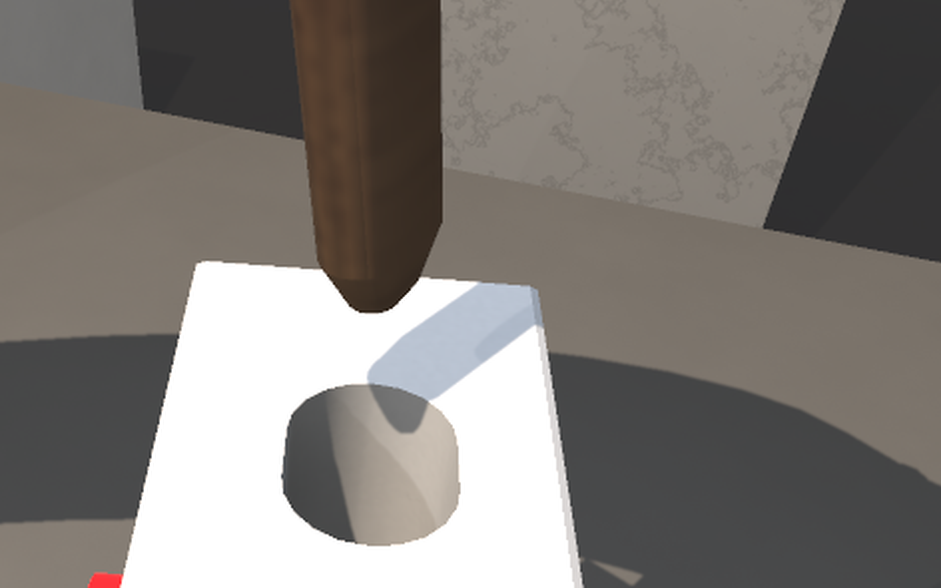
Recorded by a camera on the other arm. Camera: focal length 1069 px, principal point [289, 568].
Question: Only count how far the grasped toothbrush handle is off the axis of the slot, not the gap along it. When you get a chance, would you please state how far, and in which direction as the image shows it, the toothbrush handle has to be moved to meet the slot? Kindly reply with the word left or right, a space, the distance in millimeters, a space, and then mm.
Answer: right 1 mm

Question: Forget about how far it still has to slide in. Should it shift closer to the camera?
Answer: Yes

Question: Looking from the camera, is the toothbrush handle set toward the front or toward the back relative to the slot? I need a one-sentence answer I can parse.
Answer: It is set toward the back.

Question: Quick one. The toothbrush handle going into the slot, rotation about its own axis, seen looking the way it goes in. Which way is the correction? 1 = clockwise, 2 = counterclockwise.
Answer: 2

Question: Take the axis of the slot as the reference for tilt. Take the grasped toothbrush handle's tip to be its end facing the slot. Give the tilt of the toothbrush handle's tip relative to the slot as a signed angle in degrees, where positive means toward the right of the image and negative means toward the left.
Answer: +9°

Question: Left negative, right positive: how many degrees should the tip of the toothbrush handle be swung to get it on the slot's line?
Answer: -9°
